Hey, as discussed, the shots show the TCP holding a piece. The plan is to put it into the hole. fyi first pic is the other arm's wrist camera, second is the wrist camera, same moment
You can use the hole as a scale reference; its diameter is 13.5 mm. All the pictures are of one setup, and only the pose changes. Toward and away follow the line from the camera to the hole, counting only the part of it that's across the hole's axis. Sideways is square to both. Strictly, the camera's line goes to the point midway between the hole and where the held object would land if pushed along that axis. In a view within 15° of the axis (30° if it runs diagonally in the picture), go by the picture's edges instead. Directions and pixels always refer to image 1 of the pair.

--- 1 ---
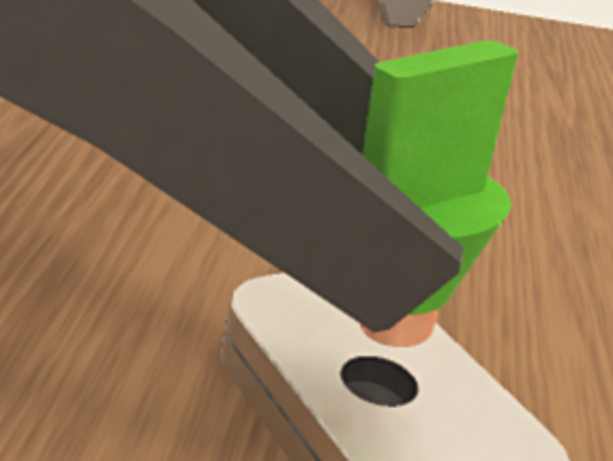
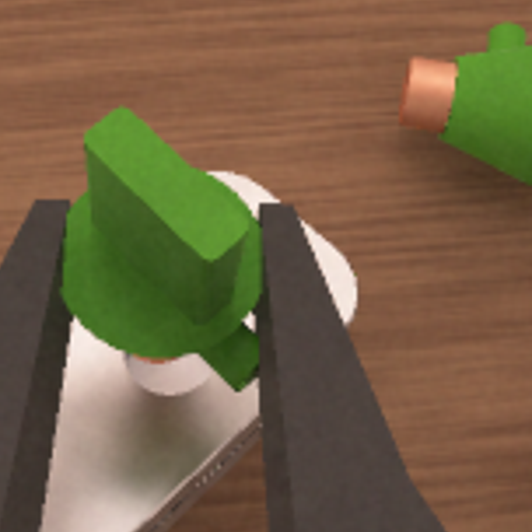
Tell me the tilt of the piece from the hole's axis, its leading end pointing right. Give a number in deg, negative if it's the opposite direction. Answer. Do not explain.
7
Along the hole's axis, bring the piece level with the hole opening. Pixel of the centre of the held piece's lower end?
(378, 373)

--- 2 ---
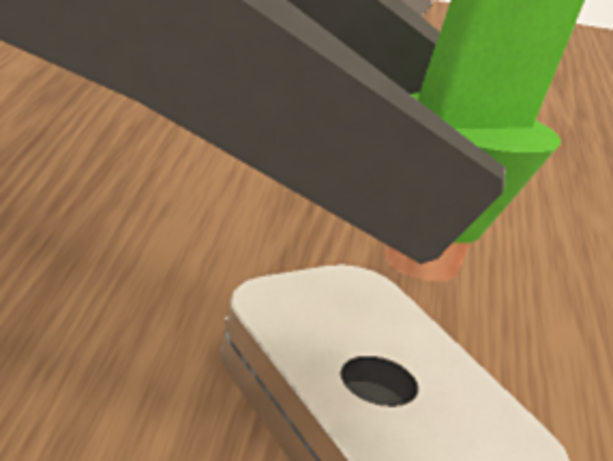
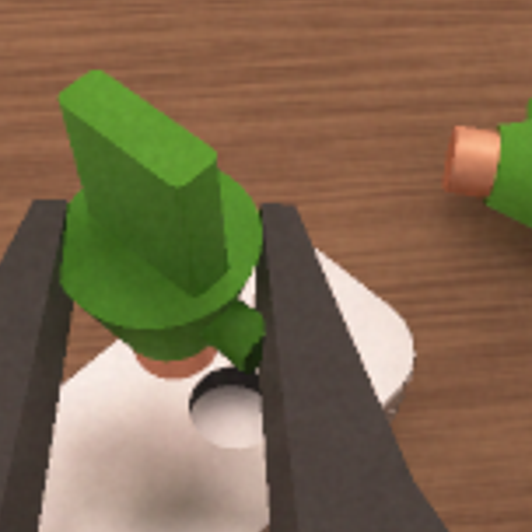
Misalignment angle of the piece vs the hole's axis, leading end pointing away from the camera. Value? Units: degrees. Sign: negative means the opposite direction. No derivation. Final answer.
-6
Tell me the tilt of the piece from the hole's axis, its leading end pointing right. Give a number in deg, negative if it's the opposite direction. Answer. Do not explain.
0
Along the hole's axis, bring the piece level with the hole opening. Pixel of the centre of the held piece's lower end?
(388, 352)

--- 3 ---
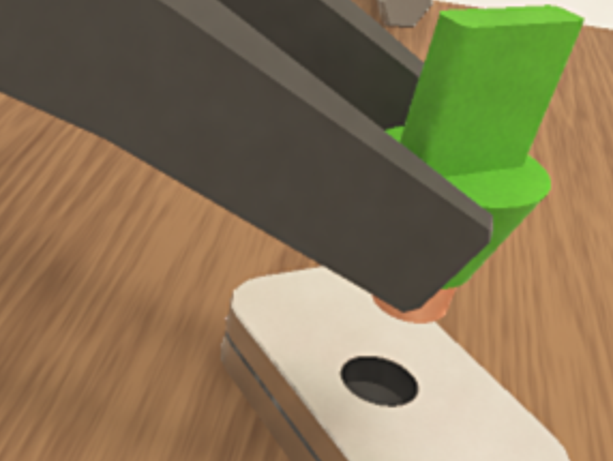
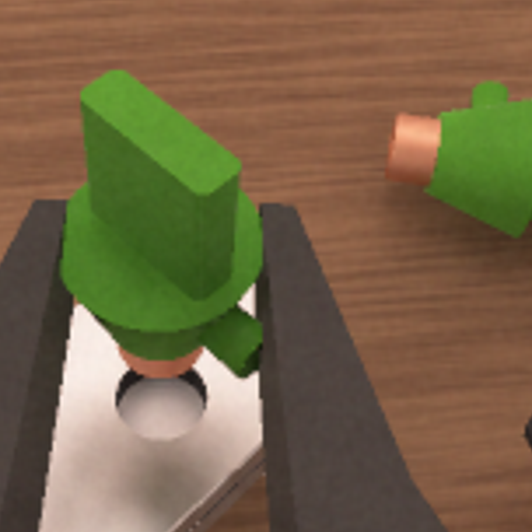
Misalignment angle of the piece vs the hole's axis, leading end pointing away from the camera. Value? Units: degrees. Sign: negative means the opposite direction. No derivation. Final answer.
0
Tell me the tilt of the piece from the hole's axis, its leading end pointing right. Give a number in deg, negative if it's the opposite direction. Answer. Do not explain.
0
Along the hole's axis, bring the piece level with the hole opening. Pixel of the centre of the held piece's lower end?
(379, 380)

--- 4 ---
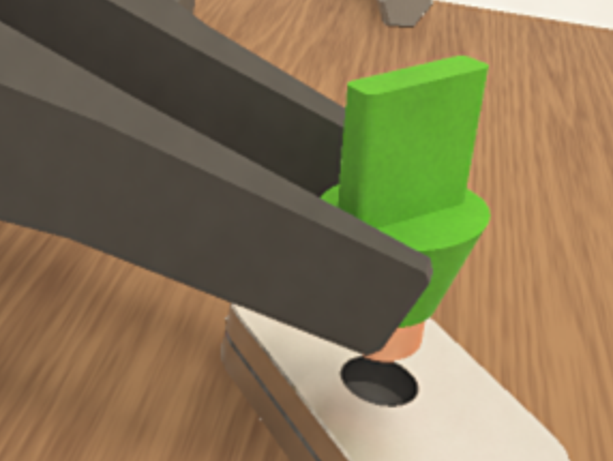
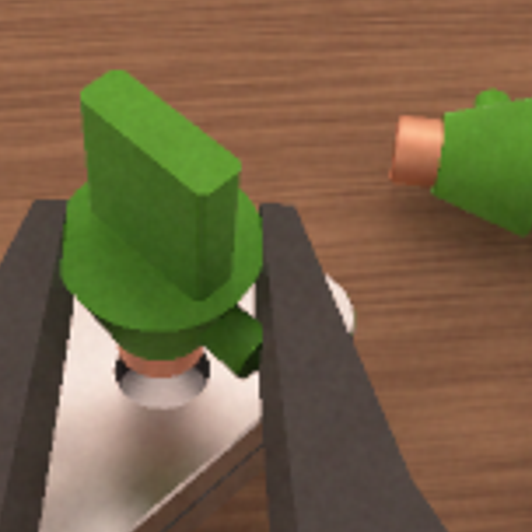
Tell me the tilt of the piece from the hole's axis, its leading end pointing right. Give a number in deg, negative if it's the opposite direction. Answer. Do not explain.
10
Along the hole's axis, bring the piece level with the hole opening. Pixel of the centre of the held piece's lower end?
(370, 377)

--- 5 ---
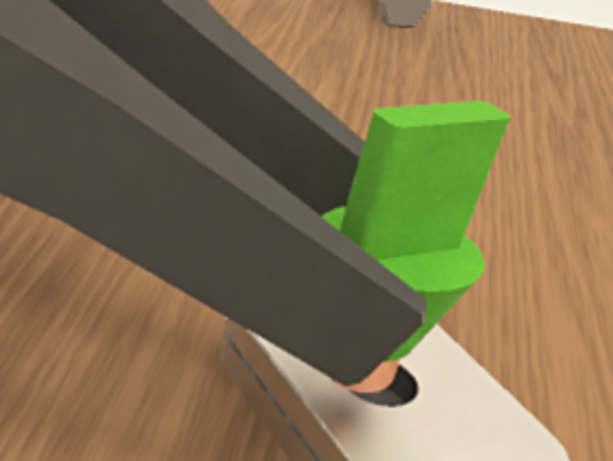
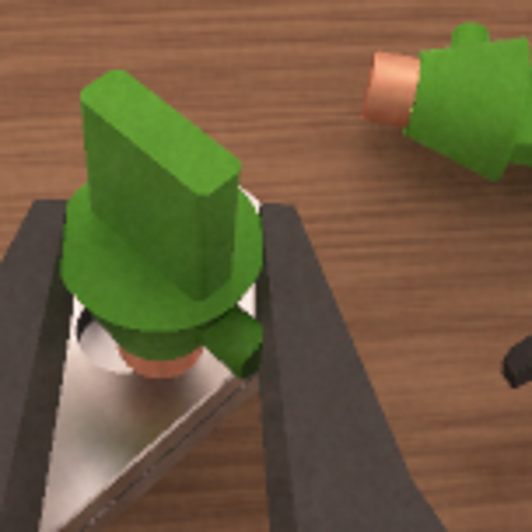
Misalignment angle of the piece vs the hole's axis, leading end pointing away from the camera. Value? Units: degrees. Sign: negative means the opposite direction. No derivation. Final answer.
-2
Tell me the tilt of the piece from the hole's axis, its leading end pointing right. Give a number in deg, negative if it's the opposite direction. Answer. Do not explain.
0
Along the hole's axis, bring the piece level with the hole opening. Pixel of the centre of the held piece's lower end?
(349, 390)

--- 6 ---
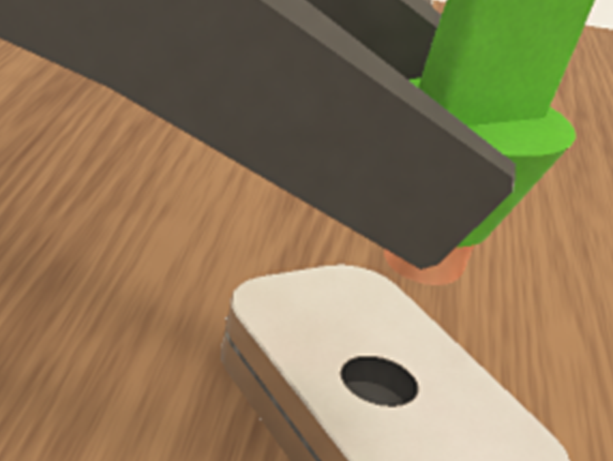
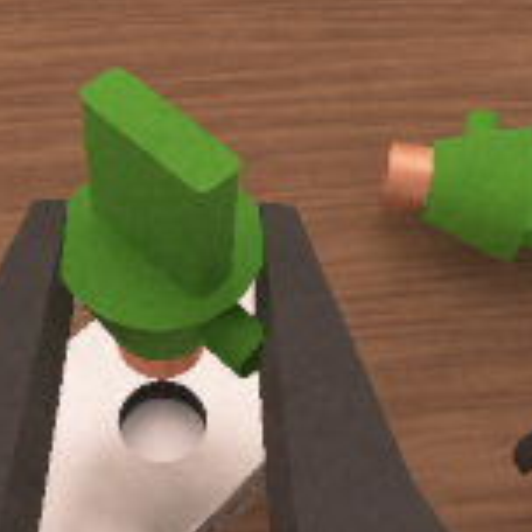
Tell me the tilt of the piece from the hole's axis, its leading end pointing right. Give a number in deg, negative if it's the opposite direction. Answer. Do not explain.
0
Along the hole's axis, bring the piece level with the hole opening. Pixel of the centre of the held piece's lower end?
(379, 380)
